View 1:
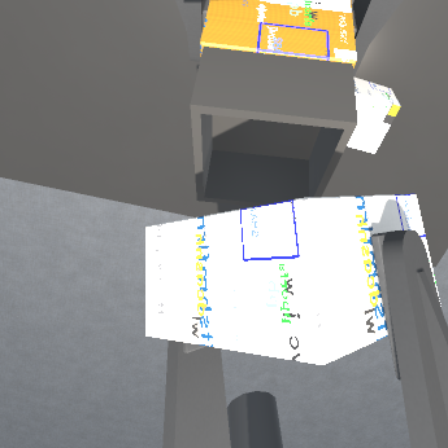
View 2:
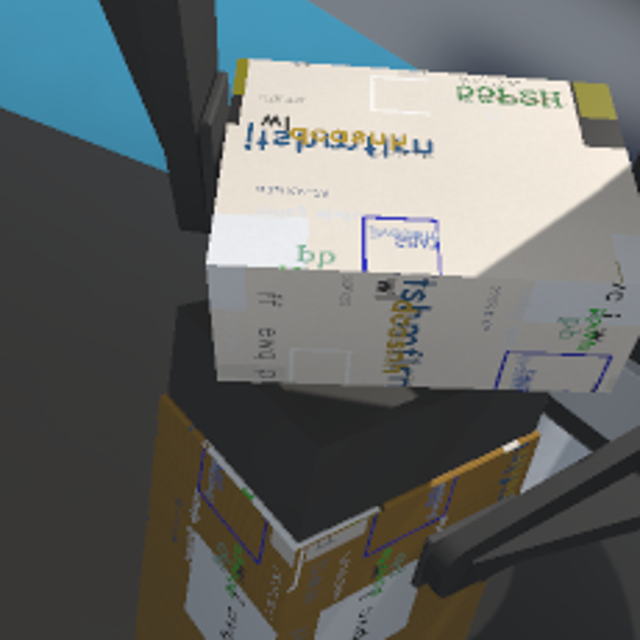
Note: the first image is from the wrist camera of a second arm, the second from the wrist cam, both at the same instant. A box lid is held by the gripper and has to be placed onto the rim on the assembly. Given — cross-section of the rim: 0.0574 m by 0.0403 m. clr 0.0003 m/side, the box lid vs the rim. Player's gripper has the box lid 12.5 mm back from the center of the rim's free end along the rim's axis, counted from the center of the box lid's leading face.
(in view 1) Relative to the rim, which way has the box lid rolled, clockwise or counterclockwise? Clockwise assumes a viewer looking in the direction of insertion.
clockwise
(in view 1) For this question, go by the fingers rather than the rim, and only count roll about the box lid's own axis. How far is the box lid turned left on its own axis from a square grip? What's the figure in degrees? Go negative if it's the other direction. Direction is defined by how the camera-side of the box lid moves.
6
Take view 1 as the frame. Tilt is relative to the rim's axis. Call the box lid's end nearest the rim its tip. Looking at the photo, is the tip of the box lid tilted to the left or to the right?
To the left.
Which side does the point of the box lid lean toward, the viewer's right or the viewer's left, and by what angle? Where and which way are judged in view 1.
The viewer's left, 10°
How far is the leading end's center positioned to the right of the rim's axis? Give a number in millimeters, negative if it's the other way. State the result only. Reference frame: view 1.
3.9
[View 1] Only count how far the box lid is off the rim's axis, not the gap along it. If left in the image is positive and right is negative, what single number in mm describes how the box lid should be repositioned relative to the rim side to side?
+3.9 mm
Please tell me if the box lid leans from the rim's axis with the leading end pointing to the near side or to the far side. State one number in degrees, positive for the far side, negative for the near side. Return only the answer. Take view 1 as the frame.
-19
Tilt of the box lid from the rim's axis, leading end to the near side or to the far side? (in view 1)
near side
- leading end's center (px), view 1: (274, 210)
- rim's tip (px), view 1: (263, 168)
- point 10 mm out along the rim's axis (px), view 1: (261, 201)
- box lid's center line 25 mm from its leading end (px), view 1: (285, 316)
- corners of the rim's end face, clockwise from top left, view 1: (190, 104), (357, 122), (313, 212), (197, 200)
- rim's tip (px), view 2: (379, 330)
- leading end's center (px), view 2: (413, 279)
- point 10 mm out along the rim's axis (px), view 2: (391, 282)
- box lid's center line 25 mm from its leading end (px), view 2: (432, 170)
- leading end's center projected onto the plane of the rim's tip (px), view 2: (397, 340)
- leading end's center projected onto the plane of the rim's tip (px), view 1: (277, 168)
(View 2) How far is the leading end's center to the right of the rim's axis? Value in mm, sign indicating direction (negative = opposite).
3.5
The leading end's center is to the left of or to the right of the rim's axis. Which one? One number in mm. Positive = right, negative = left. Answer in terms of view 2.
3.5
